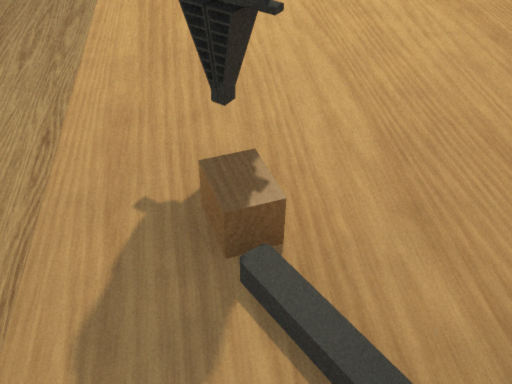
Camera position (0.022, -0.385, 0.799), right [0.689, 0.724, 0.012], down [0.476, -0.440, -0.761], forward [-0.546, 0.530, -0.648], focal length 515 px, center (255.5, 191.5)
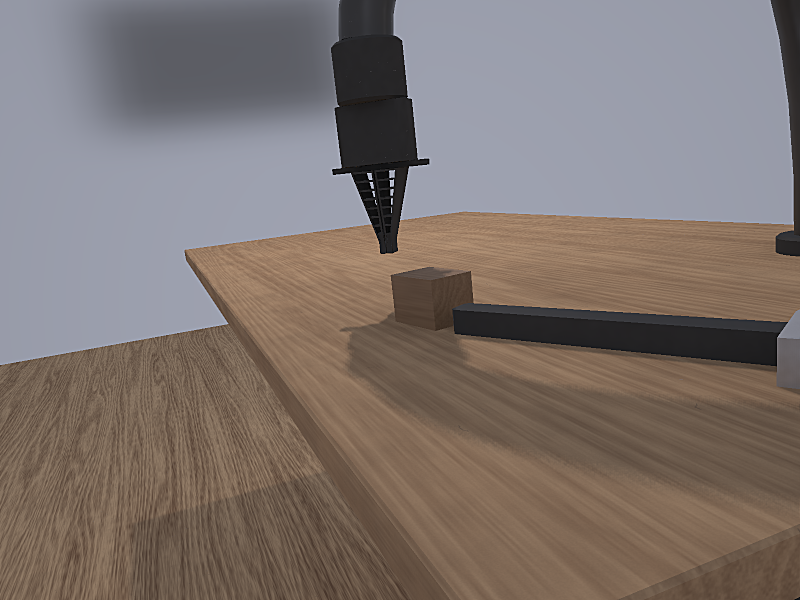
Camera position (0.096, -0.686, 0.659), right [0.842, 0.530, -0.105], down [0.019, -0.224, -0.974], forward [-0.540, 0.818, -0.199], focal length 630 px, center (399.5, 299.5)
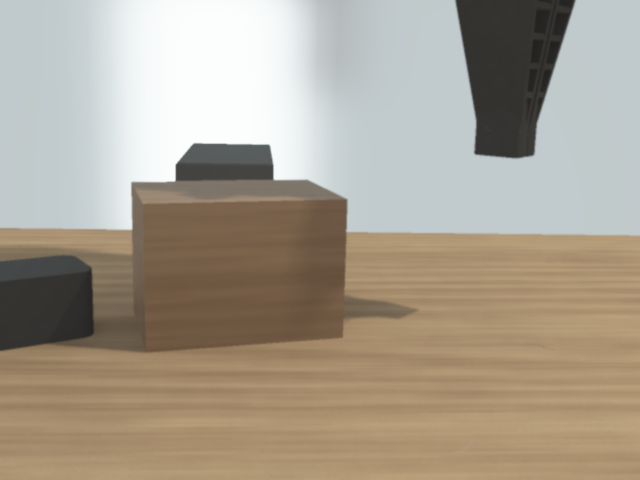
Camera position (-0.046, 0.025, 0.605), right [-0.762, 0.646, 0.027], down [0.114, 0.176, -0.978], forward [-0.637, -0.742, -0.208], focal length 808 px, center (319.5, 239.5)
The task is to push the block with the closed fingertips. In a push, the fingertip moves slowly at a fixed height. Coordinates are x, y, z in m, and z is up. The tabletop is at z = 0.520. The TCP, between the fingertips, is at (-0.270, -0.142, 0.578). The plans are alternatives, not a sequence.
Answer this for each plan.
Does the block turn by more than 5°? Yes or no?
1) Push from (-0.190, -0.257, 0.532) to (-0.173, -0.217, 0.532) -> Yes
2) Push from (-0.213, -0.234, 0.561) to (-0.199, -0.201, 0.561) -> No
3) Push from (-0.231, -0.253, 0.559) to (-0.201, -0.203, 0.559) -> No
